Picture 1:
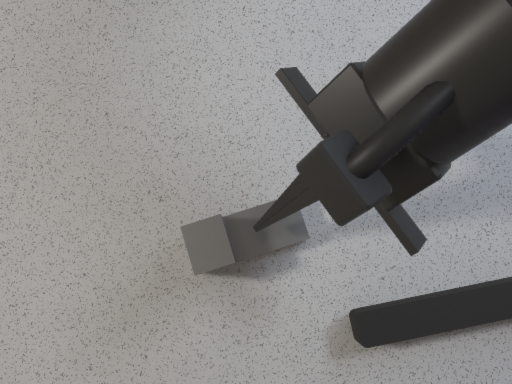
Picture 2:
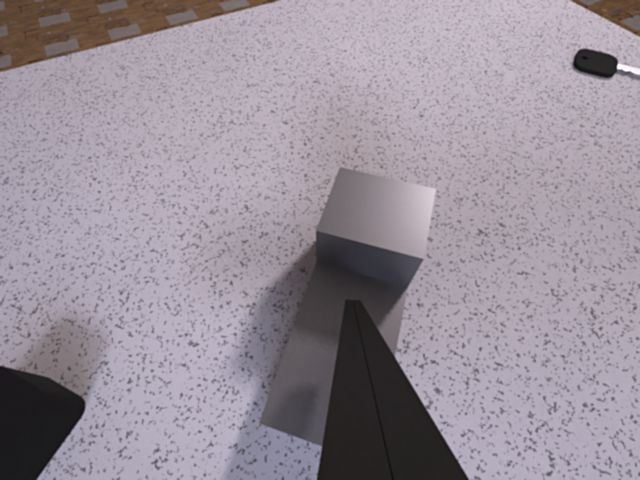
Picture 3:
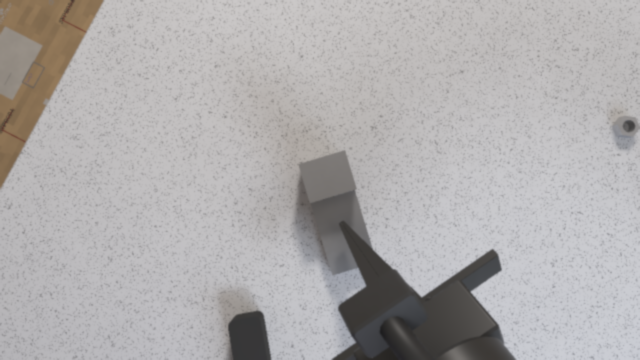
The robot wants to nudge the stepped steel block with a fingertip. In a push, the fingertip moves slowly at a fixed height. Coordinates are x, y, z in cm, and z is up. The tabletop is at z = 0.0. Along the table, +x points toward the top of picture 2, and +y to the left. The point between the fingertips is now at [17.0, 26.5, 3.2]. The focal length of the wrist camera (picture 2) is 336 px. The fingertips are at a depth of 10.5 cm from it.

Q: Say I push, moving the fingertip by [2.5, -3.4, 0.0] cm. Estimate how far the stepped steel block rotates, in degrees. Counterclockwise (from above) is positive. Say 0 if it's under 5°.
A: 13

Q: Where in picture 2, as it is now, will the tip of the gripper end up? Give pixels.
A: [445, 244]

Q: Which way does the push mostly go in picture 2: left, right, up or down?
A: right

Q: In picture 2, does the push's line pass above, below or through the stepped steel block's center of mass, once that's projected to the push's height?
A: Below it

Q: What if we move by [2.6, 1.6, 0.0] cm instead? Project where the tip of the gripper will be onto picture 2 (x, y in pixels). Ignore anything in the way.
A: [303, 241]
